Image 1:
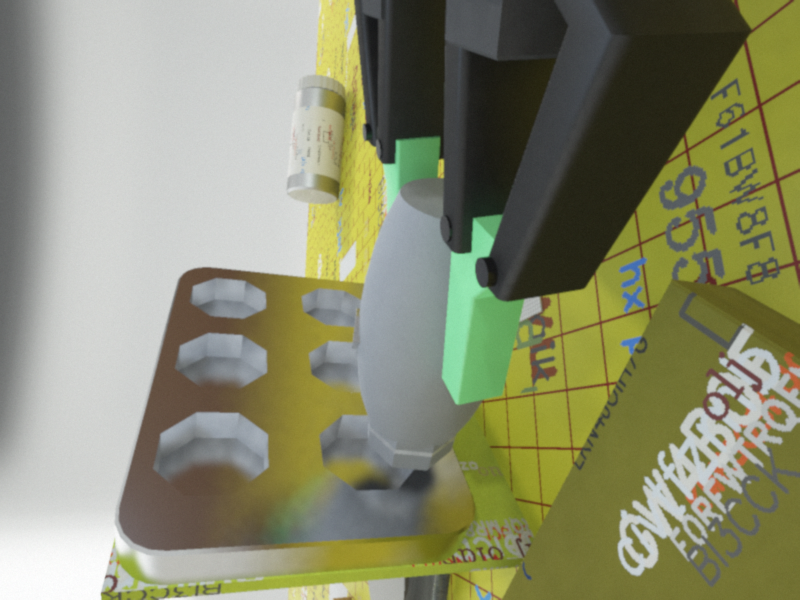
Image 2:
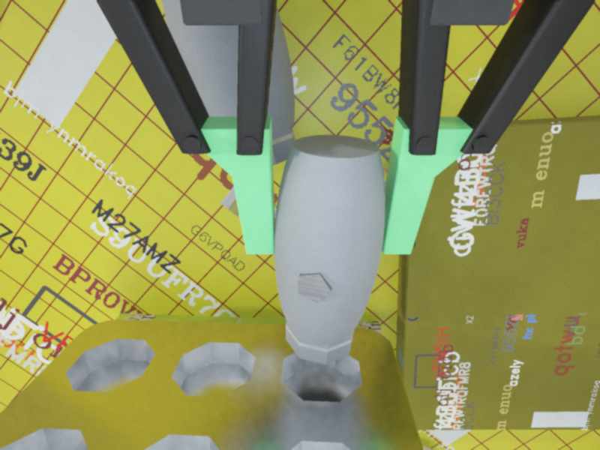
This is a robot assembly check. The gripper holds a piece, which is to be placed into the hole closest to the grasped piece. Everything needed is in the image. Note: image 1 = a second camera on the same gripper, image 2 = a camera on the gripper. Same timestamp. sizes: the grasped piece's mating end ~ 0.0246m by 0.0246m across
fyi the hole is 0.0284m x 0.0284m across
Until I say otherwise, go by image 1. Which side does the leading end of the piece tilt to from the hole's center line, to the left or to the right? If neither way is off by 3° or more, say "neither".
Right
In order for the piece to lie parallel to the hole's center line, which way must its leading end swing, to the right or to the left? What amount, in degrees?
5.1° left
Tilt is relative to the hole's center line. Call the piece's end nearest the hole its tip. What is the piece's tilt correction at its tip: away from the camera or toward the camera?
The tip needs 5.1° toward the camera.
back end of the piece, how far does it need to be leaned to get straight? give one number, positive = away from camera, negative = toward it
+5.1°
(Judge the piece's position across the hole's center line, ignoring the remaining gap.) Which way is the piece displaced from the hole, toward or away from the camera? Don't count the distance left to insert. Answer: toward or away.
away
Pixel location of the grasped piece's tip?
x=408, y=436
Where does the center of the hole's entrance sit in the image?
x=368, y=449
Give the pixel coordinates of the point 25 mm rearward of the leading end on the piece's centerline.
x=422, y=375
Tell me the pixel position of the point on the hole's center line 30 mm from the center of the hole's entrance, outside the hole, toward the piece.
x=392, y=372
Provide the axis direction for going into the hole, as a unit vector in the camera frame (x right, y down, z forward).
[-0.24, 0.84, 0.49]
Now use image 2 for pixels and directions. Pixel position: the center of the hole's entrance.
x=321, y=371
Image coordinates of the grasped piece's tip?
x=319, y=339
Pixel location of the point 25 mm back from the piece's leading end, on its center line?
x=323, y=286
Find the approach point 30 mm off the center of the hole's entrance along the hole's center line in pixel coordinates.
x=323, y=299
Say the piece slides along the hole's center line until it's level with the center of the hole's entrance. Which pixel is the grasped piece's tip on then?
x=319, y=350
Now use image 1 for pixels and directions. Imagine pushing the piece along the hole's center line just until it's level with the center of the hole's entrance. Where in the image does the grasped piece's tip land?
x=404, y=448
